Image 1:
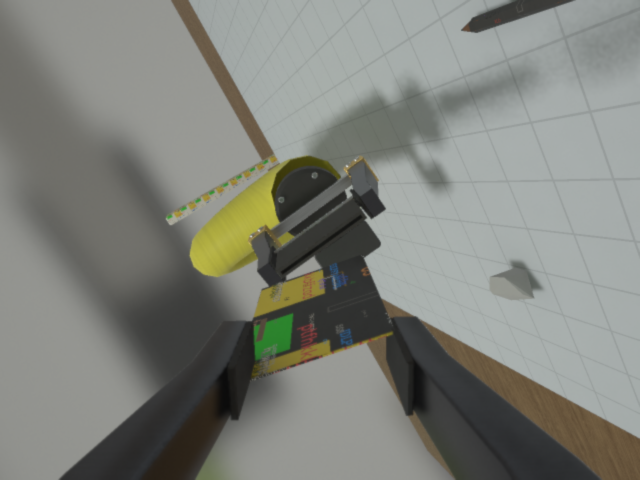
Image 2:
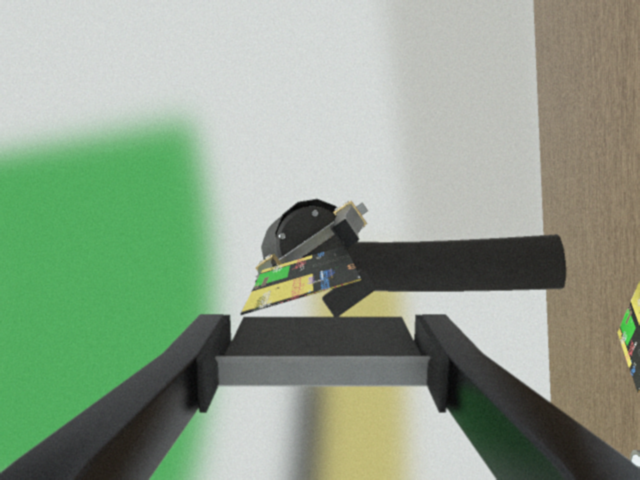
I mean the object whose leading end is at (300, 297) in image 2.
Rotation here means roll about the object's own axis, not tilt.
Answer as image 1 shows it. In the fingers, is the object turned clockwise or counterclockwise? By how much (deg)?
18.2° counterclockwise

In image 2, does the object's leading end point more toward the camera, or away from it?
Toward

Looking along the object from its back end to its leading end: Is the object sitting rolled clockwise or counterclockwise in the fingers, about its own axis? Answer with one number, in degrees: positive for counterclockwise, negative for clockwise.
+18.2

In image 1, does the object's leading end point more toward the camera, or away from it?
Away

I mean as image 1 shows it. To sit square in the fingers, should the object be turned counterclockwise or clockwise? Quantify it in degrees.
18.2° clockwise
